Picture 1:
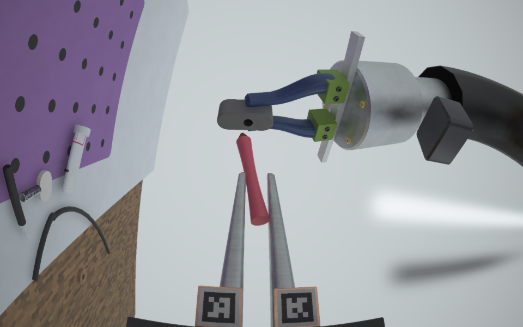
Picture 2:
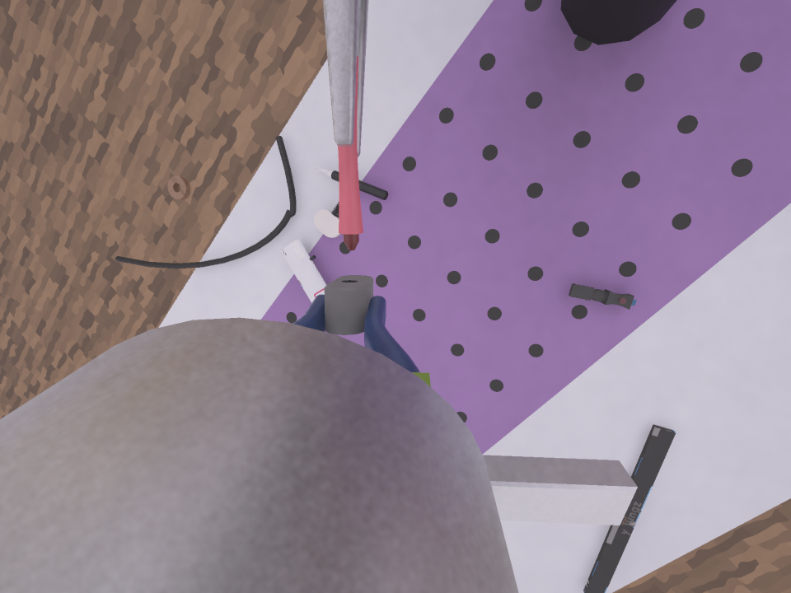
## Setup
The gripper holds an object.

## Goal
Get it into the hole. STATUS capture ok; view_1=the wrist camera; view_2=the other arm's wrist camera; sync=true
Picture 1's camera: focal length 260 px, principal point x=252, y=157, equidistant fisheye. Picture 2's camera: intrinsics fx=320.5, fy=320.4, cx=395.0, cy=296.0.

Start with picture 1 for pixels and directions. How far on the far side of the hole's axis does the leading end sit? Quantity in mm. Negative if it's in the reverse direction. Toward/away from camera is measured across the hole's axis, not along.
-0.2
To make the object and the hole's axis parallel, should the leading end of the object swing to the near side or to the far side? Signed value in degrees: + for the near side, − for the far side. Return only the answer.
0
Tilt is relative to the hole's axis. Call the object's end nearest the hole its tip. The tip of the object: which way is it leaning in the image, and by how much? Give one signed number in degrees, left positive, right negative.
10°
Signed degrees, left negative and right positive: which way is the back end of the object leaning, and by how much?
+10°
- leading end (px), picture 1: x=242, y=134
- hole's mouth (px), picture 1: x=248, y=122
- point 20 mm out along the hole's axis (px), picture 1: x=247, y=143
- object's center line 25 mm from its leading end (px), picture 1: x=248, y=163
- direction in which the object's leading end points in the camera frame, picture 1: [-0.17, -0.73, 0.67]
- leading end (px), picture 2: x=351, y=249
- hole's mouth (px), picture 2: x=349, y=281
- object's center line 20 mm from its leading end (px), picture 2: x=349, y=195
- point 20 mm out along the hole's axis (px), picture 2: x=349, y=227
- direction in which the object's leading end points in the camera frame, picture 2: [-0.01, 0.94, 0.35]
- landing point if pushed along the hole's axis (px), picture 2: x=351, y=280
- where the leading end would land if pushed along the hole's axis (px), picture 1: x=242, y=122
